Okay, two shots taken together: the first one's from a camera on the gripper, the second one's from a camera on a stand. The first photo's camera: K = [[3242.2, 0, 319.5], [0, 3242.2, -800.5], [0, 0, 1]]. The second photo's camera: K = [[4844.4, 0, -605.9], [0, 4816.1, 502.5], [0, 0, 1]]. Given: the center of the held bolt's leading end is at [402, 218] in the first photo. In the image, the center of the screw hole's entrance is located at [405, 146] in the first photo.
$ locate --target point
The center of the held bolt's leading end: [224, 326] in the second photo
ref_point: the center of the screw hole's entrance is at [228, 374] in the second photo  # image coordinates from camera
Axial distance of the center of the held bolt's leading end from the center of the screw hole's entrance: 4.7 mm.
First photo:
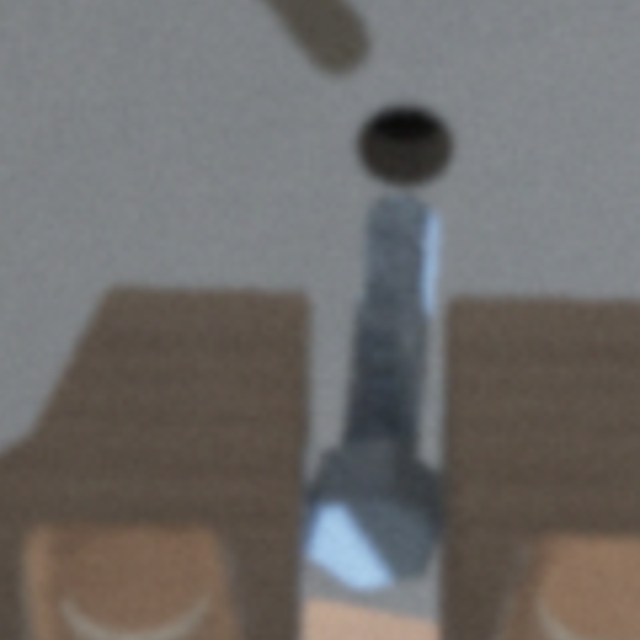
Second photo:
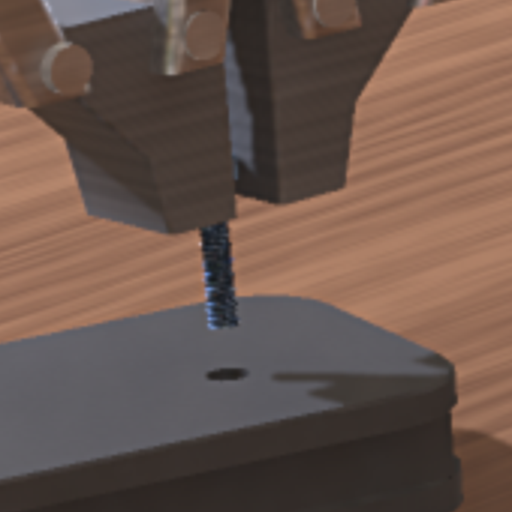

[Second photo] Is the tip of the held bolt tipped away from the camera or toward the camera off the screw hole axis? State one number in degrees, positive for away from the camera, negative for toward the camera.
-8
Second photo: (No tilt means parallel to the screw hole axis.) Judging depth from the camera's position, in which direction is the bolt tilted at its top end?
Away from the camera's position
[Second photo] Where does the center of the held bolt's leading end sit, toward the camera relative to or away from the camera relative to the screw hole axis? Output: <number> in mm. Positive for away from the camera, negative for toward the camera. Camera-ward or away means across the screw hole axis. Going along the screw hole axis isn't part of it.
+0.2
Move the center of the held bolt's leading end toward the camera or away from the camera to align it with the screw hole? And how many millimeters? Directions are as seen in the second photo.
Toward, 0.2 mm
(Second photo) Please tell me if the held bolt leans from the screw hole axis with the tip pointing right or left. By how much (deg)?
Right, 2 deg
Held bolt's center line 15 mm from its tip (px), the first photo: [373, 512]
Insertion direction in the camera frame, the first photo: [0.03, -0.33, 0.94]
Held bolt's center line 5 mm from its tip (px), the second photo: [218, 274]
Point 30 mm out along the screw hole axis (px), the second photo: [205, 66]
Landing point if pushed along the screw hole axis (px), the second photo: [227, 373]
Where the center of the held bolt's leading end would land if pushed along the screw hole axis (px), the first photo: [402, 149]
